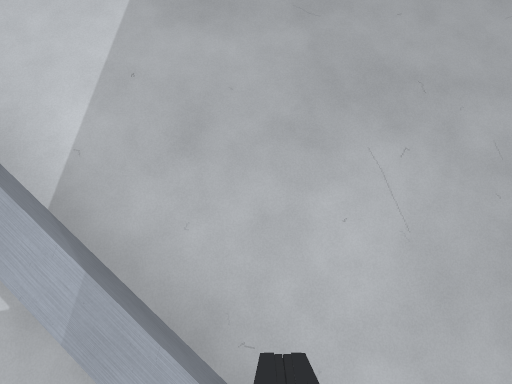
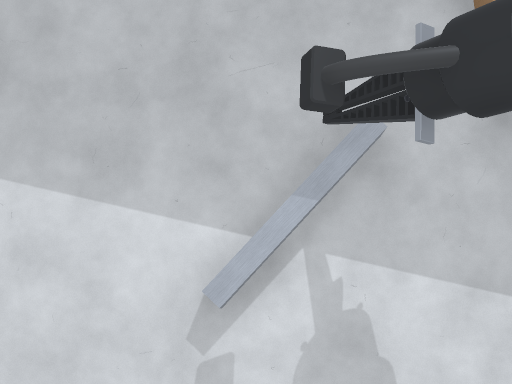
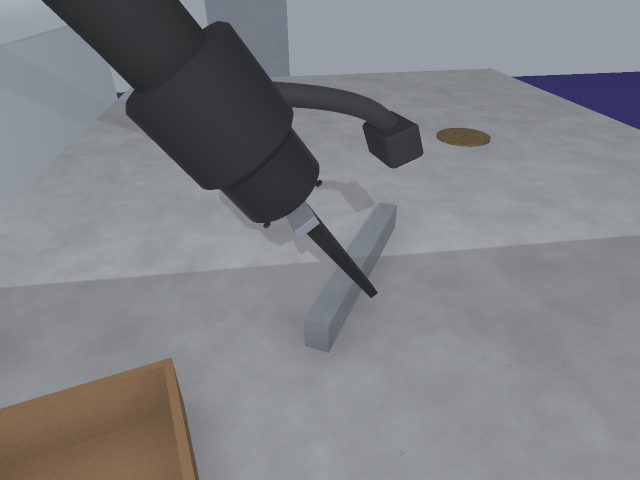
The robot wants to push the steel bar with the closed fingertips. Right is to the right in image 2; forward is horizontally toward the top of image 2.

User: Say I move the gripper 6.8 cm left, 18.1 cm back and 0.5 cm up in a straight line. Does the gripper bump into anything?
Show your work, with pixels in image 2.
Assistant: Path of the gripper's tip: (325, 116) to (248, 324)
Height above the table: 4.6 cm to 5.1 cm
Nothing is in the way.
Answer: No.
